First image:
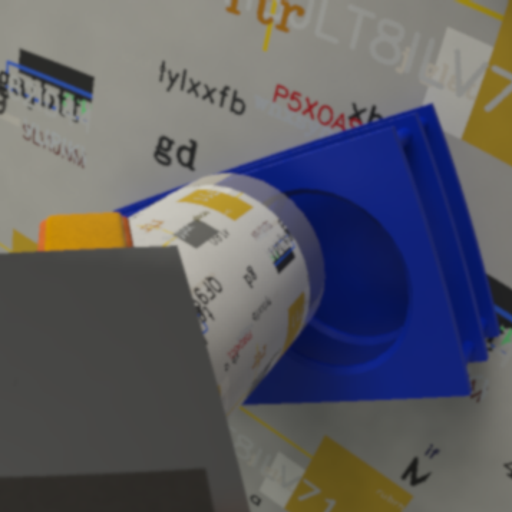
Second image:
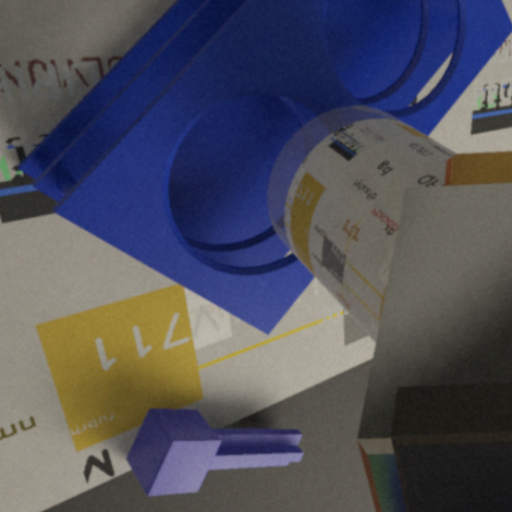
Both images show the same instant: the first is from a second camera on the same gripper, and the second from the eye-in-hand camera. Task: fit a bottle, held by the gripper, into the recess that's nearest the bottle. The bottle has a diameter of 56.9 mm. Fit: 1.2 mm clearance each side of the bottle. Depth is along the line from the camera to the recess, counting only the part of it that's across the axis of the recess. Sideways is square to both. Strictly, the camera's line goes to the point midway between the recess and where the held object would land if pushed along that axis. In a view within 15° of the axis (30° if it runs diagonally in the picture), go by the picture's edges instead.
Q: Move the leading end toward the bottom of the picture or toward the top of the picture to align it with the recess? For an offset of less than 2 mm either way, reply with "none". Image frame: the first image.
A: Down
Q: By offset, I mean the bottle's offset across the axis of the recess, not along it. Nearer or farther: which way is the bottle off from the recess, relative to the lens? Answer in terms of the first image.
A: Farther
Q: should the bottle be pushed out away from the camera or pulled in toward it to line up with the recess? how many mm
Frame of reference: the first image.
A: pulled in toward the camera, 10 mm
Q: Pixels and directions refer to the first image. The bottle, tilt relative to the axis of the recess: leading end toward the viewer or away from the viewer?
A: Away
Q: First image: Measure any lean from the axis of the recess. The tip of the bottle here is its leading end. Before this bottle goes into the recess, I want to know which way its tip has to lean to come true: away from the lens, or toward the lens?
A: Toward the lens
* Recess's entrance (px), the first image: (319, 286)
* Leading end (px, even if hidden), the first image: (240, 260)
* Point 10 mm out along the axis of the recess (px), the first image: (305, 299)
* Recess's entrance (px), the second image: (265, 187)
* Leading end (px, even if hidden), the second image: (346, 186)
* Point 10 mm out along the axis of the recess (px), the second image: (280, 196)
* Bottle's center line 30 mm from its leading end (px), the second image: (392, 223)
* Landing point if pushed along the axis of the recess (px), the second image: (328, 176)
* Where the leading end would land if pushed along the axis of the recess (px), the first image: (258, 247)
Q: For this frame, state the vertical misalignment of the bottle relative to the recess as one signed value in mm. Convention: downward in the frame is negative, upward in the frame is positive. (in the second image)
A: +14 mm
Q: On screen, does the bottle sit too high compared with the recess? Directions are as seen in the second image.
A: Yes
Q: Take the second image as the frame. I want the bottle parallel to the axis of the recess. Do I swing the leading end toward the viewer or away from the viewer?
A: Toward
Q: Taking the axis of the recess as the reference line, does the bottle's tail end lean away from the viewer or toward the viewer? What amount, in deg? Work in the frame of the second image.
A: Toward, 2.3 degrees
